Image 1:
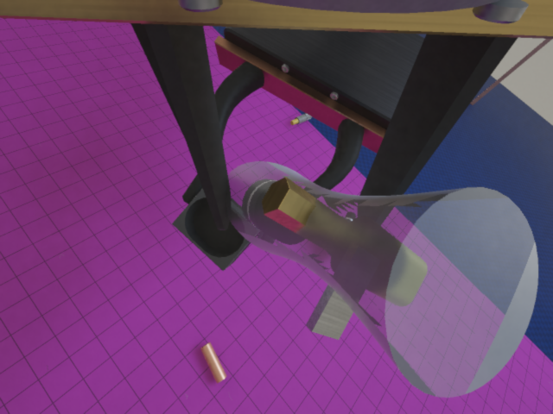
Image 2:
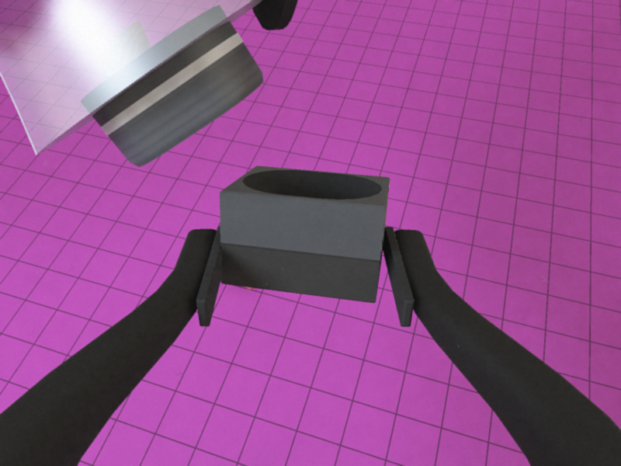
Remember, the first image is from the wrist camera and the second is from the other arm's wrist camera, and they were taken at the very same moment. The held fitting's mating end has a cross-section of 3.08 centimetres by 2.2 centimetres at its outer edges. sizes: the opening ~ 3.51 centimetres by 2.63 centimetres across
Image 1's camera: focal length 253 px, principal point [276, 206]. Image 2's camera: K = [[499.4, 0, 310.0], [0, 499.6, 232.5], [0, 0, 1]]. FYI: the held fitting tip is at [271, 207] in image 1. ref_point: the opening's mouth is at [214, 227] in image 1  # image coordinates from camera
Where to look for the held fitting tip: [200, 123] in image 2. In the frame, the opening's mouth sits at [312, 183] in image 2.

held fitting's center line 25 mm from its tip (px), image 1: [301, 221]
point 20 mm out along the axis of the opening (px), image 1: [200, 230]
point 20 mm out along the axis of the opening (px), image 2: [316, 101]
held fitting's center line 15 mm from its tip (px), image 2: [149, 53]
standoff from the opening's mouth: 17.1 mm
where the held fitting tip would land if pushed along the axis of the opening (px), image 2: [202, 208]
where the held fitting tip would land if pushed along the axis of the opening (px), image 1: [274, 207]
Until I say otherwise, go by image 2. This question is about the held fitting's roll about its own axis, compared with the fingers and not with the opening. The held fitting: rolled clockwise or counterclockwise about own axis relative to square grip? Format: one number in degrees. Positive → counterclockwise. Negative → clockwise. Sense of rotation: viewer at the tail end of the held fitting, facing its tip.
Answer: -32.0
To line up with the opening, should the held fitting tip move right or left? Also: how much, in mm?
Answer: 24.4 mm right
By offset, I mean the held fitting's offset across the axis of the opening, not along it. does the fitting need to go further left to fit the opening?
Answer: no
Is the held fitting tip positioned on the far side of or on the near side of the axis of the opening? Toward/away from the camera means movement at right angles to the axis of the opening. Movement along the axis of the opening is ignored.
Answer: near side
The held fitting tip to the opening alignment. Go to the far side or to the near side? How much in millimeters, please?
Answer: 23.4 mm to the far side
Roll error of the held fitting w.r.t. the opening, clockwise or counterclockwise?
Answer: counterclockwise
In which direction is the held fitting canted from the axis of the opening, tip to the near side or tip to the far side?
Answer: far side
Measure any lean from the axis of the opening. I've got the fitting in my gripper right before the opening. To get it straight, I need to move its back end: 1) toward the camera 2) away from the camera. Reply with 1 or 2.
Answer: 2
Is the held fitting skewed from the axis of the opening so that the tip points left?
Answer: no
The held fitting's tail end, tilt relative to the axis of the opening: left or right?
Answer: left
